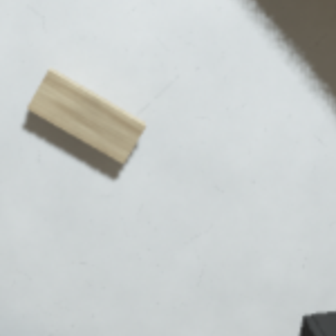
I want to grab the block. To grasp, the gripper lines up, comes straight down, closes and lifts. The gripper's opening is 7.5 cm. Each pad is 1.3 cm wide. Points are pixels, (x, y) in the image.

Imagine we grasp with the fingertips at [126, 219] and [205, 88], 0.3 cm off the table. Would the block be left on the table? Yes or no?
Yes
